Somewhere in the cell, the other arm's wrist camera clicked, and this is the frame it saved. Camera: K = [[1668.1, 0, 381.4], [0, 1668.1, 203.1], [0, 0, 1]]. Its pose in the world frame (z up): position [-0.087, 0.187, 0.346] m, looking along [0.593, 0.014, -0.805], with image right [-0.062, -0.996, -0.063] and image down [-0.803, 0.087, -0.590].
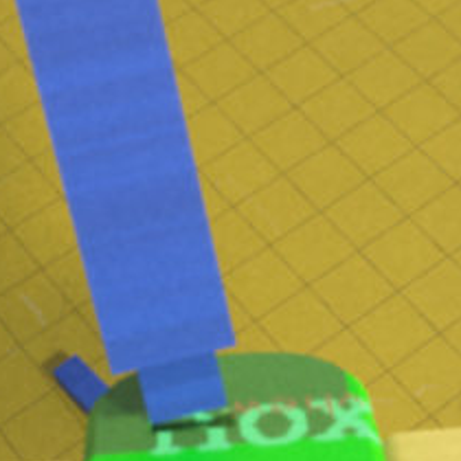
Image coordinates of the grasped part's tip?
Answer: (188, 408)
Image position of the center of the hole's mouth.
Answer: (191, 420)
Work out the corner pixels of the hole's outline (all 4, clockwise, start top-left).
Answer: (150, 416), (231, 409), (232, 425), (150, 431)
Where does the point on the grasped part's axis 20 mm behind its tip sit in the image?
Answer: (108, 81)
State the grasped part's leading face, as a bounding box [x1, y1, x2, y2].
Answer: [149, 393, 227, 424]
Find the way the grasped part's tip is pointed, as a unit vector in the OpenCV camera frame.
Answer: [0.18, 0.92, 0.34]
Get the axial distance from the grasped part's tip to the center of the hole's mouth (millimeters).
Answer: 0.8 mm
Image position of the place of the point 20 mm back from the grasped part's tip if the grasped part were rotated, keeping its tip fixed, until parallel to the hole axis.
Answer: (161, 75)
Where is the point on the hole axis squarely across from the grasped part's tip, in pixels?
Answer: (190, 408)
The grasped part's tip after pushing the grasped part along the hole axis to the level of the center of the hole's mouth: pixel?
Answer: (189, 420)
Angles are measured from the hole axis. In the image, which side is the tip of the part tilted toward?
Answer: Right
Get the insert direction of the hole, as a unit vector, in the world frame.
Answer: [-0.55, 0.05, -0.83]
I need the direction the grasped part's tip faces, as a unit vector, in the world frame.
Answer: [-0.55, -0.09, -0.83]
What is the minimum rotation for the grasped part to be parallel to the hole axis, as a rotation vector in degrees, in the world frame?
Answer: [7, 0, -5]
